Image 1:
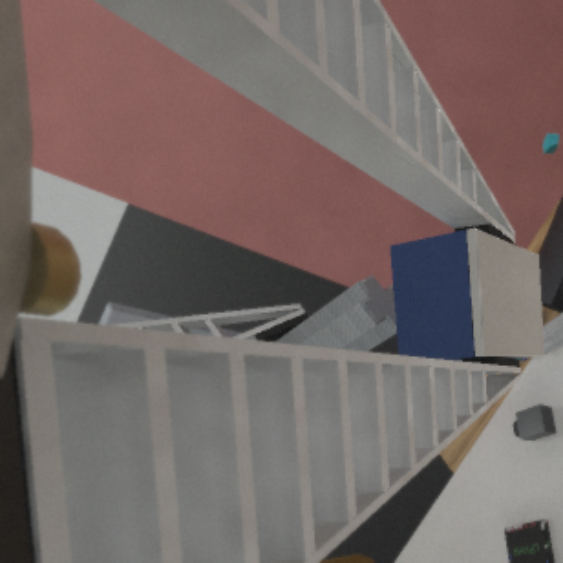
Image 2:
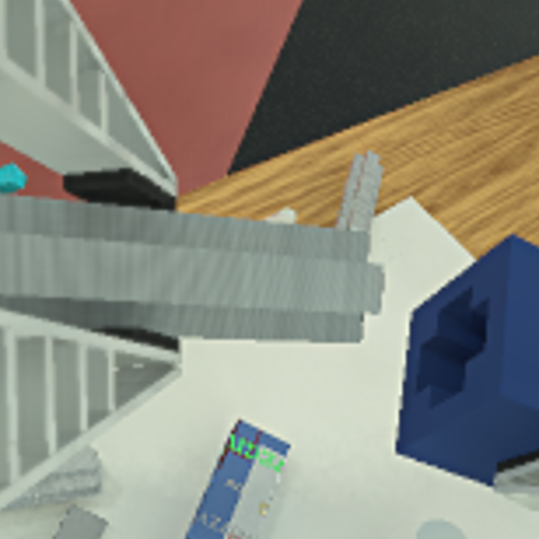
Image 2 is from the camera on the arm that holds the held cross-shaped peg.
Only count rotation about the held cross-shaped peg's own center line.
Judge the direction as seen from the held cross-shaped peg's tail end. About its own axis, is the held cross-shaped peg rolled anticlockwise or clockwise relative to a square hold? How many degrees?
Clockwise, 11°
